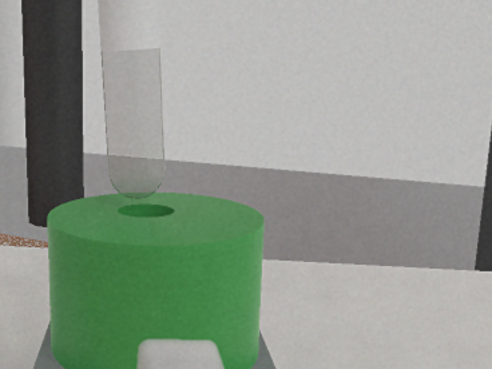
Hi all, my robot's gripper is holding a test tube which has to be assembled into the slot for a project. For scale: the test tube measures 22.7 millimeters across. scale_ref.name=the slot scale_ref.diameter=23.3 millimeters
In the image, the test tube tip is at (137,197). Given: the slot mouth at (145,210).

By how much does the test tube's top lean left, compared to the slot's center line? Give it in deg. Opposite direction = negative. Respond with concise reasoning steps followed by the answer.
Leading end at (137,197)
50 mm back along its center line: (131,72)
If it were straight, that would be at (138,72)
The difference has a component of 6.4 px left
At about 2.58 px/mm, that's 6.4 / 2.58 = 2.5 mm
Its top leans asin(2.5 / 50) = 3° that way, so its leading end points right
So: +3

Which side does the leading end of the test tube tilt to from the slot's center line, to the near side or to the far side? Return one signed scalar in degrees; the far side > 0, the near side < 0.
+2
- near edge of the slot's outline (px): (145,217)
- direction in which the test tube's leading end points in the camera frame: [0.07, 0.97, 0.24]
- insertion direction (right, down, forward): [0.01, 0.98, 0.21]
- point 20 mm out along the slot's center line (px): (146,162)
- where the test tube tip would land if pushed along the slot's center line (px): (137,211)
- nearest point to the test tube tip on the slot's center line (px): (145,196)
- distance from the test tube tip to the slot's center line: 3.6 mm
